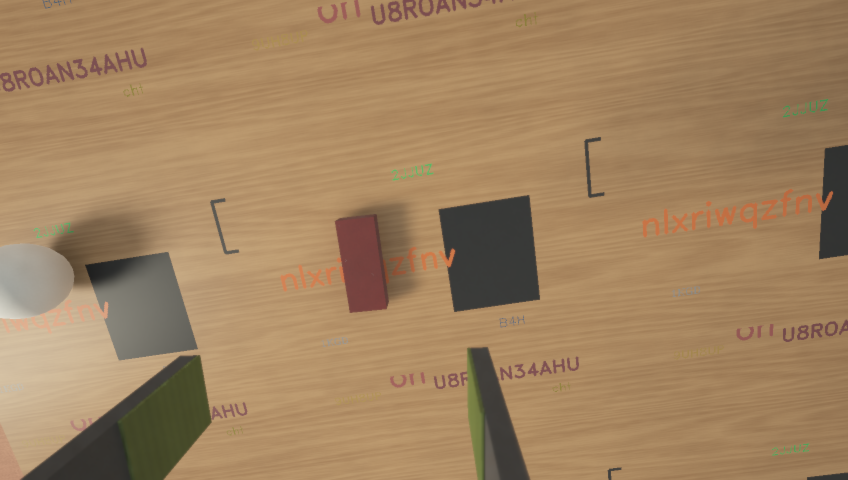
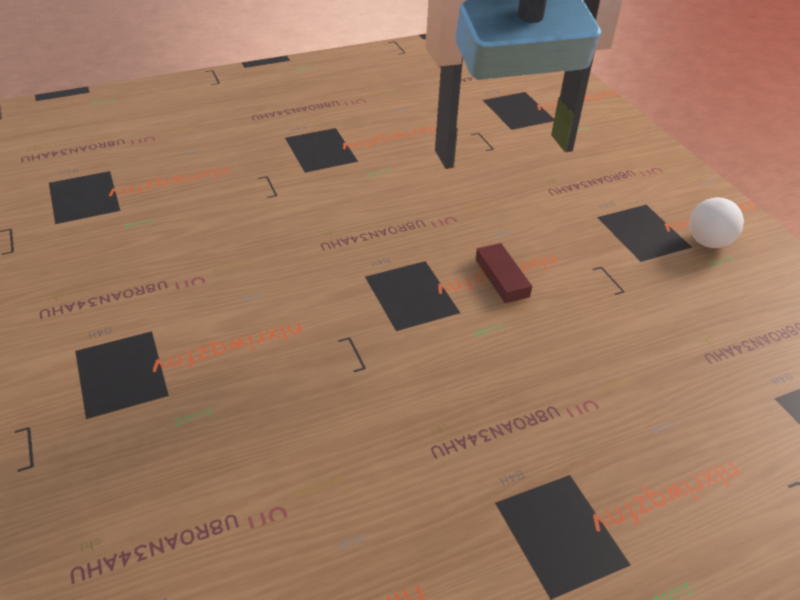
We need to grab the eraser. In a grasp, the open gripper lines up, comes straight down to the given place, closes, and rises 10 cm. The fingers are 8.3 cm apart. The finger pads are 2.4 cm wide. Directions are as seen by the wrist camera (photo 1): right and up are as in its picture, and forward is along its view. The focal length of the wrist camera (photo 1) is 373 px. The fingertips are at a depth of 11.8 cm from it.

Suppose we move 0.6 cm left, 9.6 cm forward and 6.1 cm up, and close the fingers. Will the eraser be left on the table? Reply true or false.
false

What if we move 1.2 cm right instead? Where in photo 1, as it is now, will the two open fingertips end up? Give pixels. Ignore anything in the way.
(245, 389) and (506, 382)

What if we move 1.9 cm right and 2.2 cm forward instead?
(290, 365) and (510, 359)

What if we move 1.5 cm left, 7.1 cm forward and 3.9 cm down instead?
(257, 410) and (420, 406)
